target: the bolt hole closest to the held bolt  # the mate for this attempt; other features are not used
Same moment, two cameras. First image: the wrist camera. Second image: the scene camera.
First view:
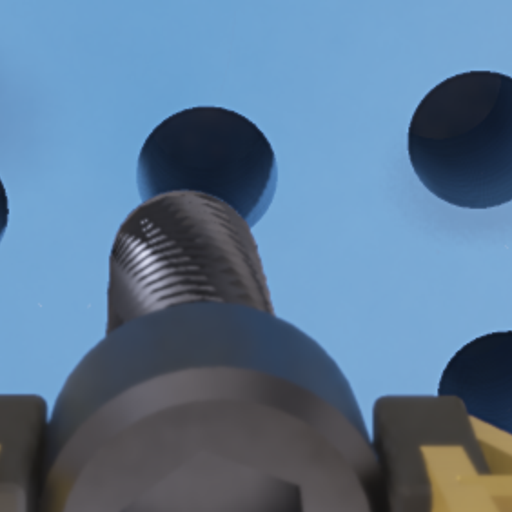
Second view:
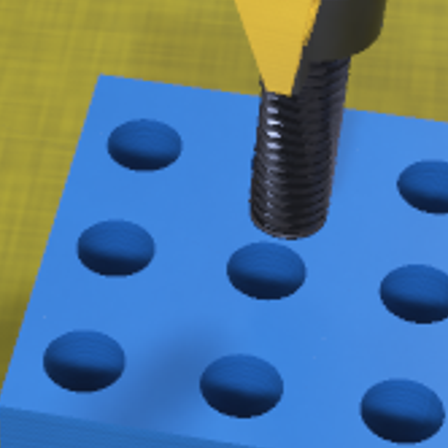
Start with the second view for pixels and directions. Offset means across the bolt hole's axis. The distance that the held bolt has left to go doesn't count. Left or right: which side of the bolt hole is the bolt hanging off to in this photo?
right
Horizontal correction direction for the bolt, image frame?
left
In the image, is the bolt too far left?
No
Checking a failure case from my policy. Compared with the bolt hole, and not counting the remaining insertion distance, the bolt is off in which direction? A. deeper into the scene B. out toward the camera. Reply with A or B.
B
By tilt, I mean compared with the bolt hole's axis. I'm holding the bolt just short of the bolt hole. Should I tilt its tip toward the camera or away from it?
Away from the camera.
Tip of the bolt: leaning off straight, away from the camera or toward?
Toward
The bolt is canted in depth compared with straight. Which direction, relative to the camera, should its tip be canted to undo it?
Away from the camera
